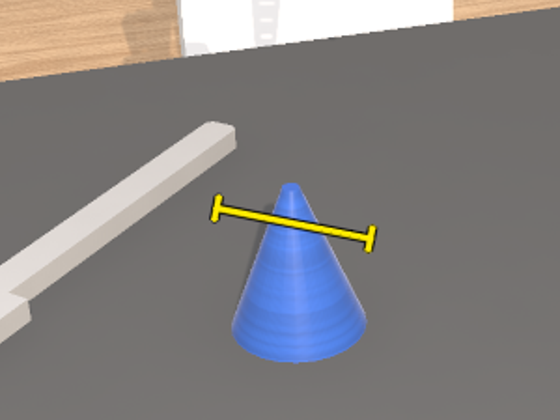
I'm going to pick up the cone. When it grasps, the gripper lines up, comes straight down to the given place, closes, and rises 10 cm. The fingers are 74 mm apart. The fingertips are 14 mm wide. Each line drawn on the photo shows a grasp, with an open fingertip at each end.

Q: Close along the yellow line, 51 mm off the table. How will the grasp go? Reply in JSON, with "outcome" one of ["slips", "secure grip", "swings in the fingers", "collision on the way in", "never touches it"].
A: {"outcome": "secure grip"}
